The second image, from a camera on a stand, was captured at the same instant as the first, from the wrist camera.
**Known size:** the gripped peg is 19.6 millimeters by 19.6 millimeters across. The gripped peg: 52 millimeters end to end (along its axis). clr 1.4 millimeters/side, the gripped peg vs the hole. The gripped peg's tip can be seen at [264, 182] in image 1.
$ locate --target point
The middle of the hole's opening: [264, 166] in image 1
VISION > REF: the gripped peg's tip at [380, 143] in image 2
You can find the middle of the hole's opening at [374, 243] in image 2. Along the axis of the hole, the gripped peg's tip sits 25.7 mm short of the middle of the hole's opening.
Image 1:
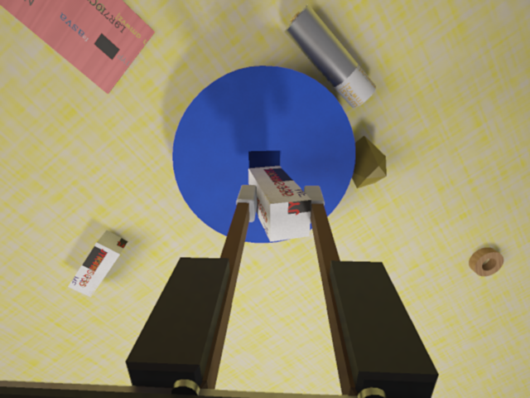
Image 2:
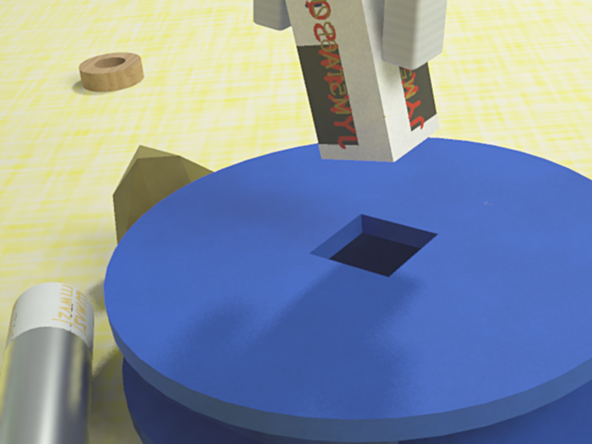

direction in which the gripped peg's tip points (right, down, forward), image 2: [0.22, 0.90, 0.37]
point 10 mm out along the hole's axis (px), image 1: [265, 171]

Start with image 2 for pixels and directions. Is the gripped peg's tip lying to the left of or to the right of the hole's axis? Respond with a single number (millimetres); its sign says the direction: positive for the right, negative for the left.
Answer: 2.9

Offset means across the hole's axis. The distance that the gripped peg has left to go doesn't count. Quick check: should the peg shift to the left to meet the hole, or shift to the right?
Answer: It should shift to the left.
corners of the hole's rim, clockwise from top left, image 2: [308, 253], [361, 213], [438, 233], [388, 277]
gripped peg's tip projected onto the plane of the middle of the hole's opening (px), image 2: [386, 241]
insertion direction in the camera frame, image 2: [0.09, 0.88, 0.47]
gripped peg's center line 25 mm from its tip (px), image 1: [275, 198]

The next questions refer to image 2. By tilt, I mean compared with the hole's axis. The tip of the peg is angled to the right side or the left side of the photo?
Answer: It is angled to the right side.

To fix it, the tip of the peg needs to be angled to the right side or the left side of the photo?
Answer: It needs to be angled to the left side.
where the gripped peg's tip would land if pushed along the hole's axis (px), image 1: [261, 169]
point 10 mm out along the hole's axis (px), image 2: [371, 206]

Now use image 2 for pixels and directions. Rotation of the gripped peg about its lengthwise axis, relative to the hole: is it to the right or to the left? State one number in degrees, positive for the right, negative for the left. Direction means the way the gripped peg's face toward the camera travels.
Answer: 0

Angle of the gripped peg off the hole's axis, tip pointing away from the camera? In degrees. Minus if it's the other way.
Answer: -5

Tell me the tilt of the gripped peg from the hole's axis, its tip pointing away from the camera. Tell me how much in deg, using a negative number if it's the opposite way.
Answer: -5
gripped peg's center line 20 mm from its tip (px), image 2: [363, 58]
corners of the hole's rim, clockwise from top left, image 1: [248, 151], [280, 150], [280, 180], [249, 181]

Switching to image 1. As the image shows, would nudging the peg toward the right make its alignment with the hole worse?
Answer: No

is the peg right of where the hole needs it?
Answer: no
